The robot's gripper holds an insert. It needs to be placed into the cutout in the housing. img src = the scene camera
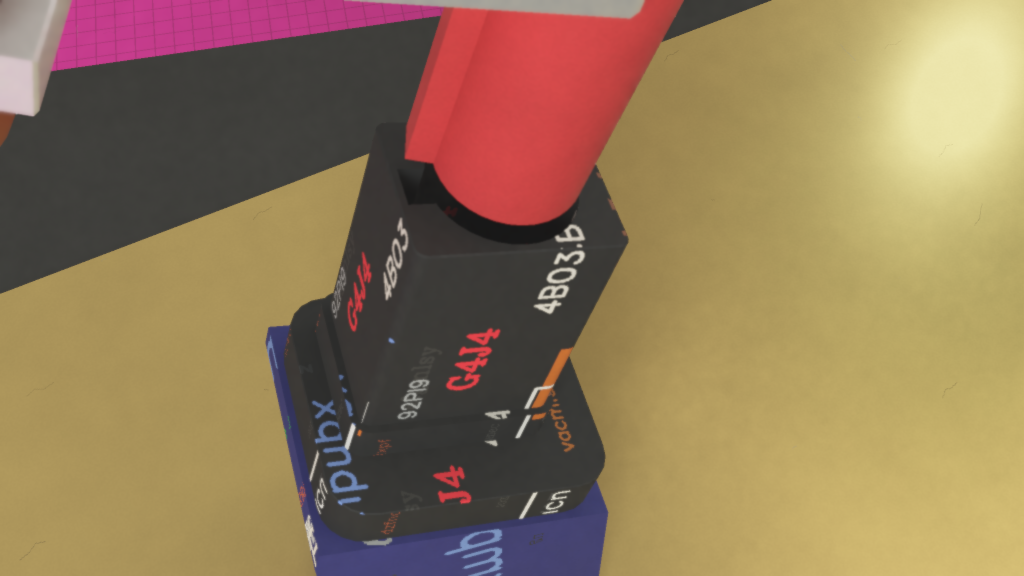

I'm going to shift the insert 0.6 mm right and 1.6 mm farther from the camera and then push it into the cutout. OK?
Not yet. Swing the insert's back end 7.3° farther from the camera, pivoting on its leading end. Turn it 14.9° counterclockwise, as seen from its back end. Then make that move, and slide it straight in.
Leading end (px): [508, 159]
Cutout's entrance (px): [502, 183]
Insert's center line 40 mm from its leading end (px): [568, 23]
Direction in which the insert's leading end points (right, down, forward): [-0.26, 0.51, 0.82]
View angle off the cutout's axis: 46.4°
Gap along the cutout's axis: 8.4 mm
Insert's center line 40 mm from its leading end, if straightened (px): [567, 3]
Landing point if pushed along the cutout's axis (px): [497, 186]
